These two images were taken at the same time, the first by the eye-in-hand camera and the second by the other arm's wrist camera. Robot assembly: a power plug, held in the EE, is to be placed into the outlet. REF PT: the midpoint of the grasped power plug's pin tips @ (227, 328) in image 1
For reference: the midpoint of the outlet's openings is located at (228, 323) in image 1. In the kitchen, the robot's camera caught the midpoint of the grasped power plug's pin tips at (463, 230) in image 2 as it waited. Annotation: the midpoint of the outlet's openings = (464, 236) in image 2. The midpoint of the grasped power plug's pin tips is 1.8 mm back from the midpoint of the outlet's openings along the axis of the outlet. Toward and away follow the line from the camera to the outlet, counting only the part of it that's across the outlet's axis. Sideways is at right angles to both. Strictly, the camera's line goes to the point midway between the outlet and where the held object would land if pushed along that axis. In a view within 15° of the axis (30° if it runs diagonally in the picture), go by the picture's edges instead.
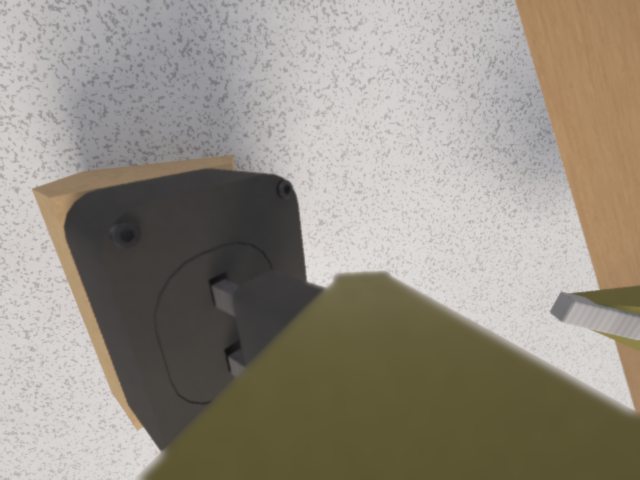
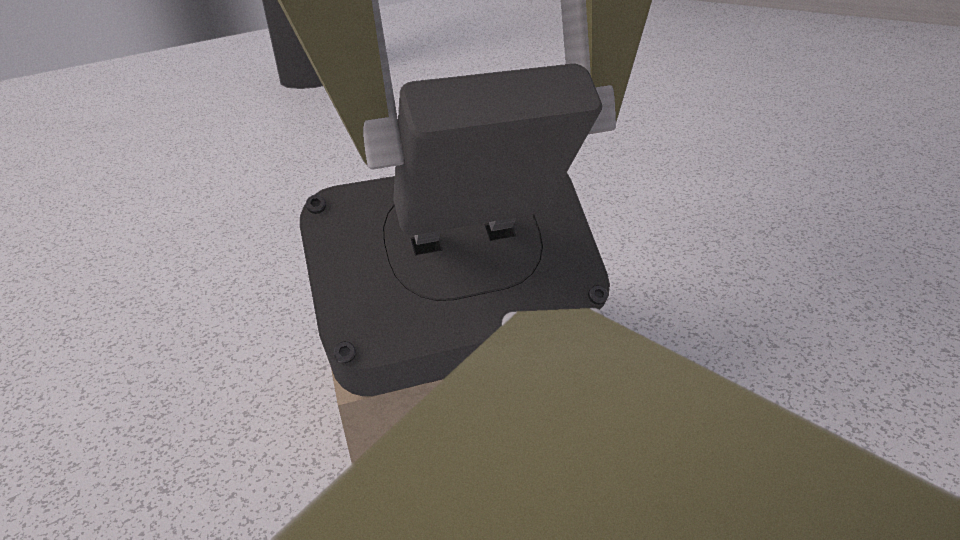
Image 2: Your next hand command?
Move the power plug 0.6 mm right and 1.0 mm toward the camera. Then guide it straight in.
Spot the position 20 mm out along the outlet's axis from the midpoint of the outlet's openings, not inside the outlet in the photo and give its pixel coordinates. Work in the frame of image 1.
(273, 352)
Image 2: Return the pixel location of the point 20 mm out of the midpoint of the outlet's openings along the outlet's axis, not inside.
(472, 202)
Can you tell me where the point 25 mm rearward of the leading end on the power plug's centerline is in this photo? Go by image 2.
(477, 186)
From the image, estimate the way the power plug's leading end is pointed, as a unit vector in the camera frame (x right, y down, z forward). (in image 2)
[-0.16, 0.39, 0.91]
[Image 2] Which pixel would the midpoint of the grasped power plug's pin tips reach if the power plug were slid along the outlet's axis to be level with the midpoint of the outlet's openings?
(462, 233)
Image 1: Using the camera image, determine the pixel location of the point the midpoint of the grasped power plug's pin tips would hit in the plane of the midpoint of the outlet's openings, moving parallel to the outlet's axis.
(224, 326)
